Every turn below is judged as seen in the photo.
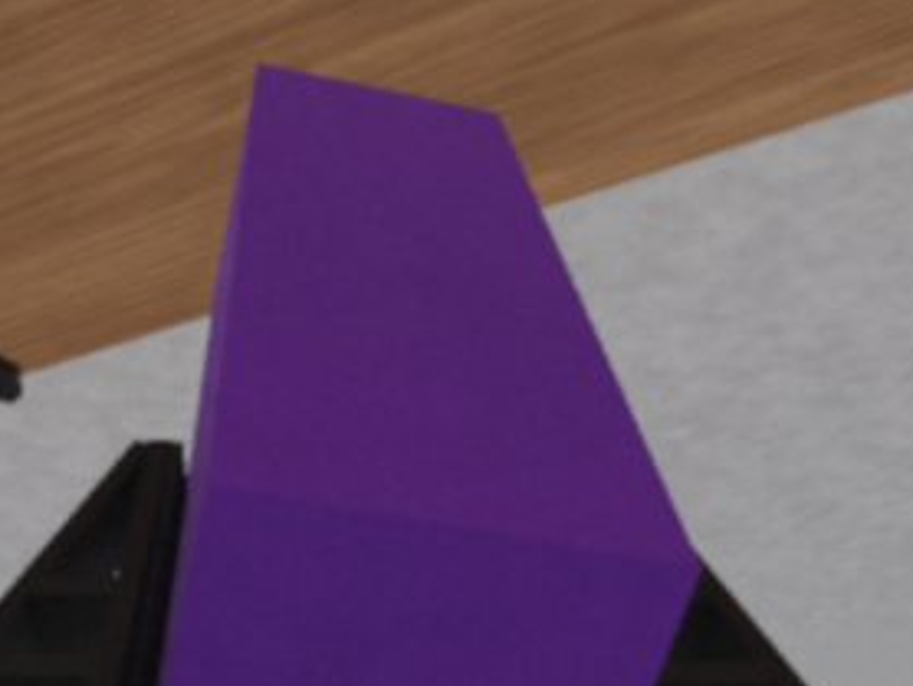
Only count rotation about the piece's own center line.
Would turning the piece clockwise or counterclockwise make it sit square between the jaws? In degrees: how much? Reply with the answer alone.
12° counterclockwise
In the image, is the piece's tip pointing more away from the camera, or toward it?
Away
